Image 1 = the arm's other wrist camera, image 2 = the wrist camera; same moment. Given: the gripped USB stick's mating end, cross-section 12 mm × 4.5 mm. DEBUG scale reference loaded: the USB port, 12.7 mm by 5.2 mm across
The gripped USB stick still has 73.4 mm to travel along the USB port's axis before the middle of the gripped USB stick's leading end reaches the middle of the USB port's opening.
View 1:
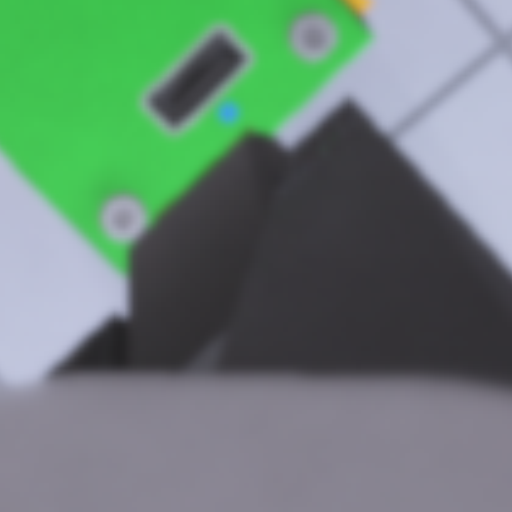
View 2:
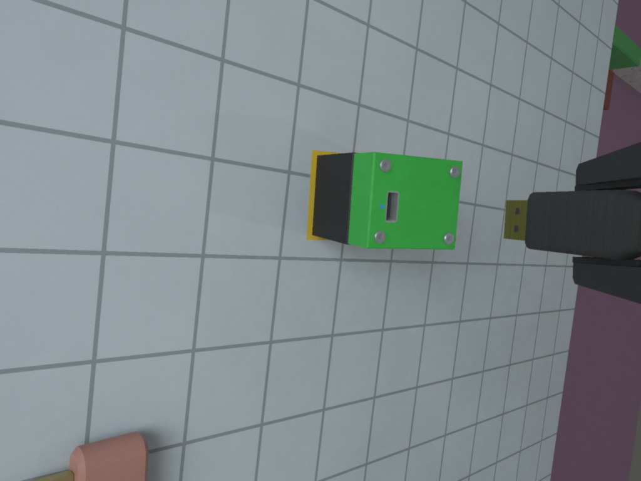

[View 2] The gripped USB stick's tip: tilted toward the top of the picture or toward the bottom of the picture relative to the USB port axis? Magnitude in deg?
down, 2°
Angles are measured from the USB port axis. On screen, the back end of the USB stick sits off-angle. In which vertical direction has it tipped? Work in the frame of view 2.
Up
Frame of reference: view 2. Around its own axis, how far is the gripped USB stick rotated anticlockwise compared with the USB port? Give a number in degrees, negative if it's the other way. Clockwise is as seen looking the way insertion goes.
0
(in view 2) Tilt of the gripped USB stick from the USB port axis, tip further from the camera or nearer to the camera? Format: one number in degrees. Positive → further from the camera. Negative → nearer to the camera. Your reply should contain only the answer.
6
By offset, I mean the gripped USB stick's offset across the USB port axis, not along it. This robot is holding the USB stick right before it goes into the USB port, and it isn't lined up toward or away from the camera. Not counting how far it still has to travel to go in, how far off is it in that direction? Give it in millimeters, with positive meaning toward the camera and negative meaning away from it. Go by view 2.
+2.7 mm
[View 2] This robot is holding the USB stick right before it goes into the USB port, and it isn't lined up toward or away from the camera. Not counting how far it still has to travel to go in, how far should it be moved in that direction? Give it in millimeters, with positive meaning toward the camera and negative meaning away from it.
-2.7 mm
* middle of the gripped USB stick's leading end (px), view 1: (218, 188)
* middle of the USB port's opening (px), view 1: (197, 80)
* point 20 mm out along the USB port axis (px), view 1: (197, 98)
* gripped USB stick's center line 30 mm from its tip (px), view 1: (238, 292)
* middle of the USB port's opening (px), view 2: (392, 206)
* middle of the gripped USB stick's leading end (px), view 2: (510, 219)
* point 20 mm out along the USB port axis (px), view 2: (418, 209)
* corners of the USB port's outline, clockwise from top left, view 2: (388, 192), (398, 192), (395, 221), (386, 220)
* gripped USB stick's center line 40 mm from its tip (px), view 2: (622, 225)
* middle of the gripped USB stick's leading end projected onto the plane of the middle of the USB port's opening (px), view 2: (386, 206)
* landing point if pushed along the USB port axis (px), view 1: (213, 96)
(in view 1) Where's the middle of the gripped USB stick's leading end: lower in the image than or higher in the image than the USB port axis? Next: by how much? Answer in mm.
lower, 1.9 mm
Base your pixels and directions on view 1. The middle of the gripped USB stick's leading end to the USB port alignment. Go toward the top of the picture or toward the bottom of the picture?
up
